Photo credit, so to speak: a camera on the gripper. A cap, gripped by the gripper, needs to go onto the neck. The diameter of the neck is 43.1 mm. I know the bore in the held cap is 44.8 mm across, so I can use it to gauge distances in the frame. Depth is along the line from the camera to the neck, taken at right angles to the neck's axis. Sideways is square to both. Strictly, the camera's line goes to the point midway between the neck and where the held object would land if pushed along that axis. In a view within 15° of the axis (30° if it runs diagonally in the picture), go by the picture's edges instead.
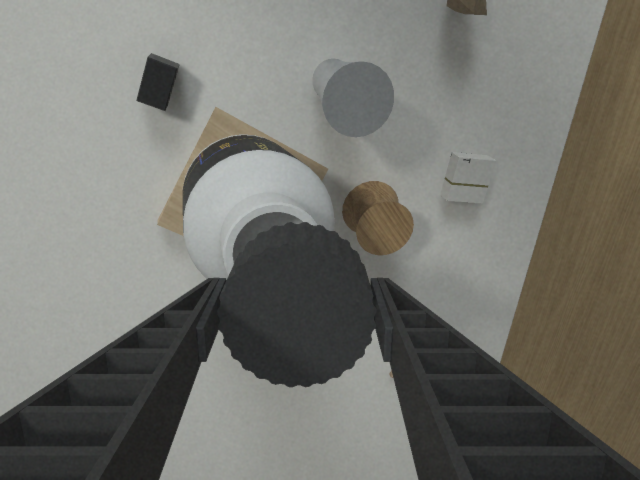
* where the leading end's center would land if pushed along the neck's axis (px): x=278, y=251
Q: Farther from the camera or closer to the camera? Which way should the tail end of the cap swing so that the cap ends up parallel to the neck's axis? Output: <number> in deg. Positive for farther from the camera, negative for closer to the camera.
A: 8
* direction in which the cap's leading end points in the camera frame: [0.00, -0.31, 0.95]
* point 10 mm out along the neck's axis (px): x=279, y=260
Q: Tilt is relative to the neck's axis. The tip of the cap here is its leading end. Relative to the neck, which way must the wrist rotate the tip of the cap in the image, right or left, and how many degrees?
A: Left, 12 degrees
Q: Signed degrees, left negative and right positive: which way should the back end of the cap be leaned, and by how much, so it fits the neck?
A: +12°
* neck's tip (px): x=274, y=252
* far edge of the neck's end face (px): x=295, y=290
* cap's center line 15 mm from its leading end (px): x=297, y=306
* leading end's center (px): x=299, y=288
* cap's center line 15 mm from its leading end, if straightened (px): x=309, y=307
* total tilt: 15°
